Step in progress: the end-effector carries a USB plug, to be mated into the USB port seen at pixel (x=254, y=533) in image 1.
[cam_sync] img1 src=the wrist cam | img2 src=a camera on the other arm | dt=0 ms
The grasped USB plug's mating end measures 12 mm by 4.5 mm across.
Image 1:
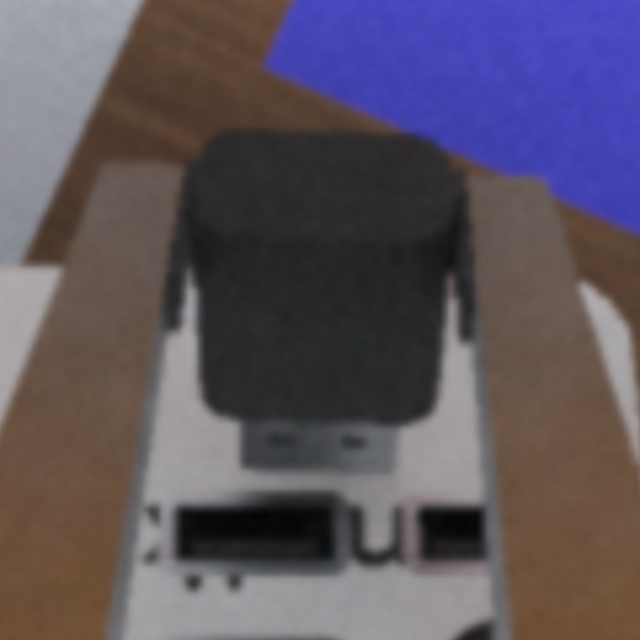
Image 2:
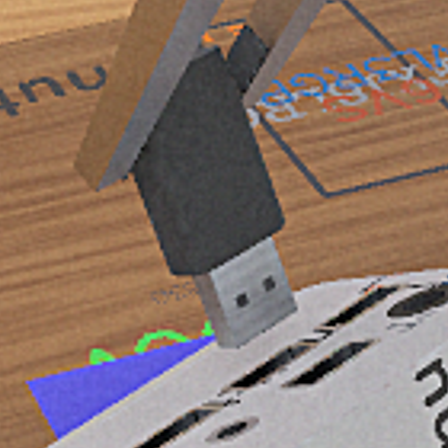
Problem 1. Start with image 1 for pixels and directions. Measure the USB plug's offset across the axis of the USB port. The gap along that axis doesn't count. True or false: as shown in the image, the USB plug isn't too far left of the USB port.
True
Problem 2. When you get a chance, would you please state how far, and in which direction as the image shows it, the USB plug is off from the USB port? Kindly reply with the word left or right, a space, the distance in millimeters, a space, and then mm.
right 4.8 mm
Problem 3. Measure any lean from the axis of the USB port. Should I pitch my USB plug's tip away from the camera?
No.
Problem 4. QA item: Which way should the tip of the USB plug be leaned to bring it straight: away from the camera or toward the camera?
The tip should be leaned 3° toward the camera.
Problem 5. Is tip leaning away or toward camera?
away
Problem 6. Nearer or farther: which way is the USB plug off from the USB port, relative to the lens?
Farther
